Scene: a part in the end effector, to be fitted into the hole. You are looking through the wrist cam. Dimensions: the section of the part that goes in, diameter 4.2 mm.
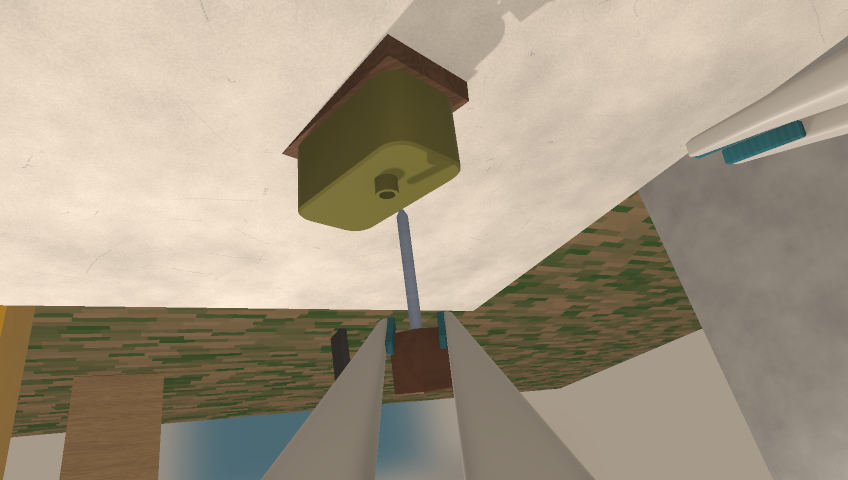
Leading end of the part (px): [401, 209]
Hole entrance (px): [387, 195]
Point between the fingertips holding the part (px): [416, 319]
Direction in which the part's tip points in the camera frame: [-0.13, -0.96, 0.24]

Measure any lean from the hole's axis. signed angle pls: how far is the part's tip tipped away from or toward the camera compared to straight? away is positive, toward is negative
-9°

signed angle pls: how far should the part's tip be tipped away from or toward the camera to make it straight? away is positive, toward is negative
+9°

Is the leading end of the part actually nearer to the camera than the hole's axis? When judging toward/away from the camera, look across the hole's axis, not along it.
No
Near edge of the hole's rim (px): [386, 191]
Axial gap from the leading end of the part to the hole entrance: 2.3 mm
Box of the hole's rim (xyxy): [379, 191, 395, 199]

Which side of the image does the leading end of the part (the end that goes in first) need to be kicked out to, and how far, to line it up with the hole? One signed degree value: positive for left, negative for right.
-2°
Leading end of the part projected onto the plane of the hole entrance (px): [400, 204]
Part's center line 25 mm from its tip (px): [409, 277]
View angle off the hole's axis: 62°
